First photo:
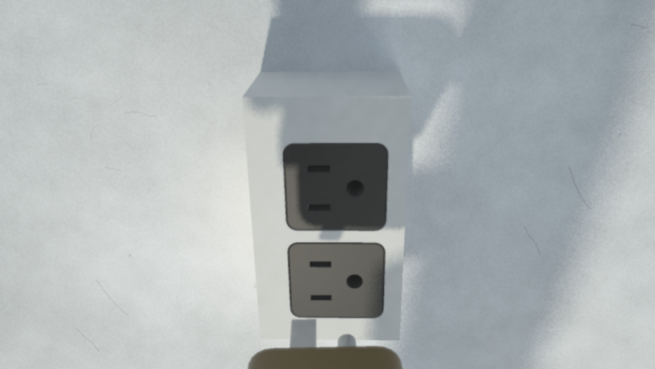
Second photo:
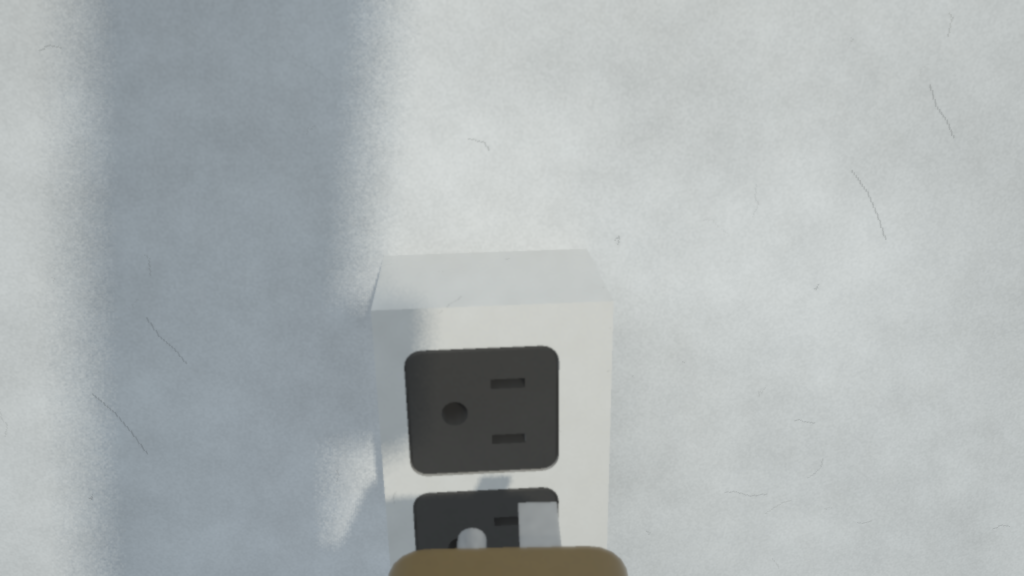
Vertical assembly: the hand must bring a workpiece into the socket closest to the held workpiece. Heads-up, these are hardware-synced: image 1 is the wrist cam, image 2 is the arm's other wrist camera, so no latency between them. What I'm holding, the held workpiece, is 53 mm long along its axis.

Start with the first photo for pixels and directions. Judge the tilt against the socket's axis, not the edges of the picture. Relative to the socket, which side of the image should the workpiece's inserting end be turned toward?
Right
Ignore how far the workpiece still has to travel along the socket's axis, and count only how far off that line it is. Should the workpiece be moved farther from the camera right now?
Yes
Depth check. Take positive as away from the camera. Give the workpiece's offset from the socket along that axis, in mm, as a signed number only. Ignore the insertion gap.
-4.6
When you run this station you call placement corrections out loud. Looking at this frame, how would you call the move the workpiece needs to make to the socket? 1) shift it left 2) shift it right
2
